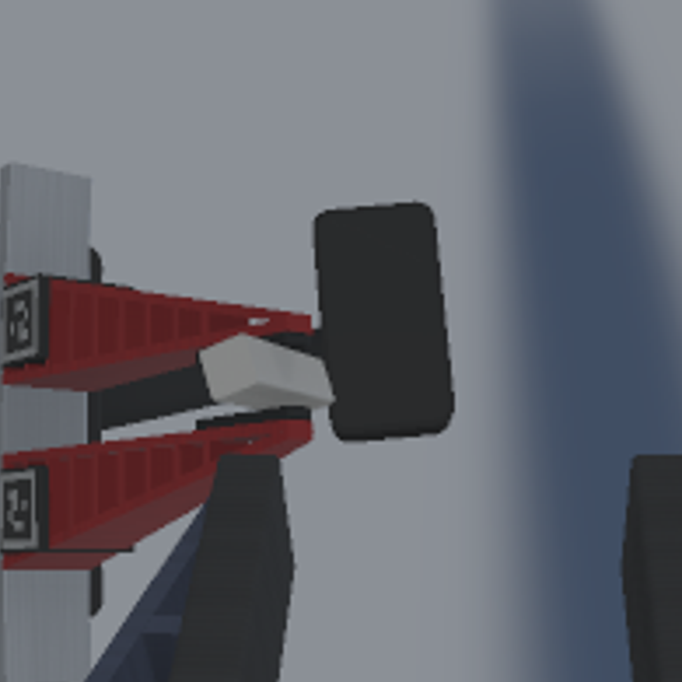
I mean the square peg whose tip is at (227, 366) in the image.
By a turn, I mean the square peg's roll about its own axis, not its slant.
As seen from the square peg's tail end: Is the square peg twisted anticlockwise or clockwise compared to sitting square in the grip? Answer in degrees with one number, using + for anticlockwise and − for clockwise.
-17
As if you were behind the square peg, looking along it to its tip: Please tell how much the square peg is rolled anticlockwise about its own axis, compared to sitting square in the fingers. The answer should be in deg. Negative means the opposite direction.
-17
